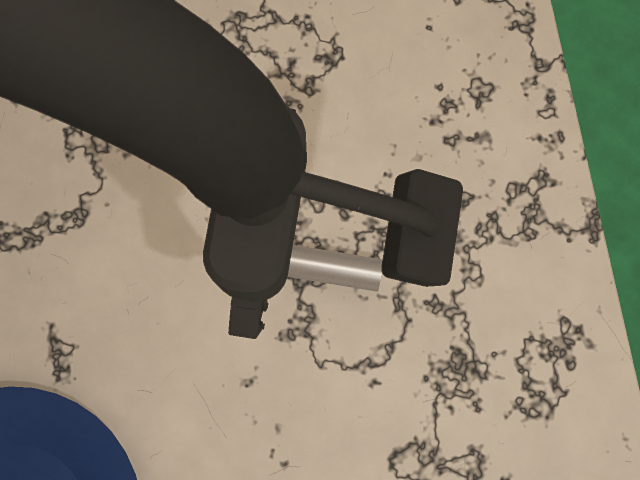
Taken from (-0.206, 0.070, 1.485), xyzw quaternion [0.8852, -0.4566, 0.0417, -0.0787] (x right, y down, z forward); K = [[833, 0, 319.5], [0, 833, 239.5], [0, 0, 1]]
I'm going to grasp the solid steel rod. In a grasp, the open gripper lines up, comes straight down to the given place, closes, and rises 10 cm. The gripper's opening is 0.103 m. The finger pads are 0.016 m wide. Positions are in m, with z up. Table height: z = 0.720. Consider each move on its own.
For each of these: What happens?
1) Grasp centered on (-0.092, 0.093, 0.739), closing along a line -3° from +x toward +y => It slips out of the fingers as they lift.
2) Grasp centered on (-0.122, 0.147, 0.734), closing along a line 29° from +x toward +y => It's held firmly, and lifts cleanly.
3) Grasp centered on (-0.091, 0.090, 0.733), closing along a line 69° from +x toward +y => It slips out as the fingers close.
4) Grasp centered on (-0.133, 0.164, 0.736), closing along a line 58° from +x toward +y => A finger catches its edge, and pushes it aside.
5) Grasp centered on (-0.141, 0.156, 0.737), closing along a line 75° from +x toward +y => A finger catches its edge, and pushes it aside.
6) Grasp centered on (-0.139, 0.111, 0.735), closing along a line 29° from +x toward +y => It's held firmly, and lifts cleanly.
